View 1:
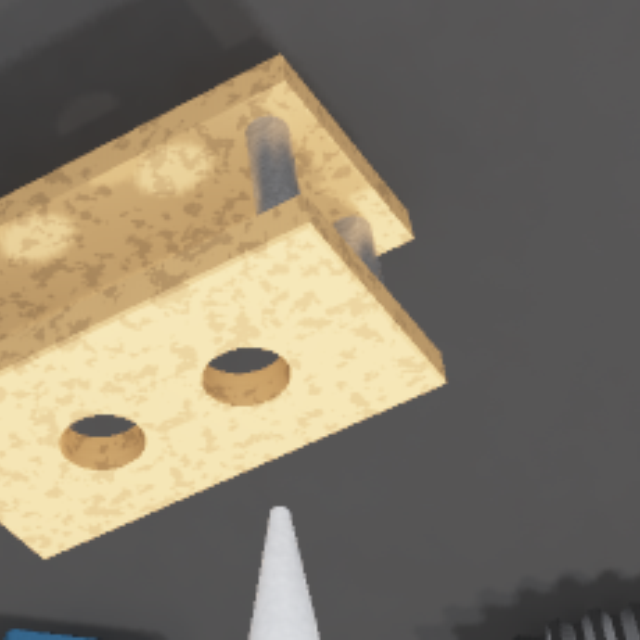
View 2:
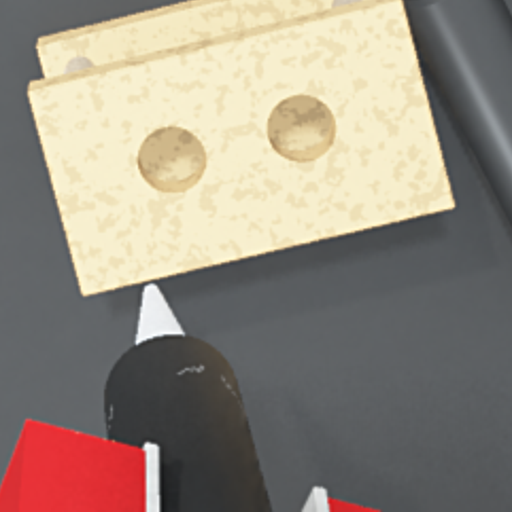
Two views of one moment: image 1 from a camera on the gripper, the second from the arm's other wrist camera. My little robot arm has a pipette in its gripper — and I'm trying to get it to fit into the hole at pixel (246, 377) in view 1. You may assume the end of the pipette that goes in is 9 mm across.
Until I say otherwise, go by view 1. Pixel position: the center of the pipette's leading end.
(279, 512)
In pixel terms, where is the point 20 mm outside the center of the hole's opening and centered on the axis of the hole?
(265, 537)
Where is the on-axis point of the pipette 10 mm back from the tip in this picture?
(283, 605)
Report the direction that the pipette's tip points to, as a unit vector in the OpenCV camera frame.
[0.04, -0.60, 0.80]
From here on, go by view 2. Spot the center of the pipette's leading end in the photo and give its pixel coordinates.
(151, 291)
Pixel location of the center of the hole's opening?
(171, 160)
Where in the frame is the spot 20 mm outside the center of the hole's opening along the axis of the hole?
(177, 219)
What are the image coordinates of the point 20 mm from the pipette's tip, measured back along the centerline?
(168, 382)
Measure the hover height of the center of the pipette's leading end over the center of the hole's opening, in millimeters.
23.3 mm
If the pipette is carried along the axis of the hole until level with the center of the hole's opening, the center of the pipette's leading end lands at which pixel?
(147, 214)
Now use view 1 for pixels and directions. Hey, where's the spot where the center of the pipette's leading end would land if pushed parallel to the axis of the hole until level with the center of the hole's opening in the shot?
(255, 323)
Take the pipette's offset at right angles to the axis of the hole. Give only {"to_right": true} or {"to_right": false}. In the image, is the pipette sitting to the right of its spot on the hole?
{"to_right": true}
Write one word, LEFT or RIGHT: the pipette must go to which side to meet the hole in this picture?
LEFT
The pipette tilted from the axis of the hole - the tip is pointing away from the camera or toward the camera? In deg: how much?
away, 1°
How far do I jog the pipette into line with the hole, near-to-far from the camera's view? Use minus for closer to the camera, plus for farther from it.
+8.4 mm
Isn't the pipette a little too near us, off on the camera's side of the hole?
Yes
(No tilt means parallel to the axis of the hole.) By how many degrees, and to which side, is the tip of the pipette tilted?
5° to the right
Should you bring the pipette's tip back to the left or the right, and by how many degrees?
The left, 5°
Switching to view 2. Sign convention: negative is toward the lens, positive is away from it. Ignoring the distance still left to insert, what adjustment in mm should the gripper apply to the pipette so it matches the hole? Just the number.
-7.6
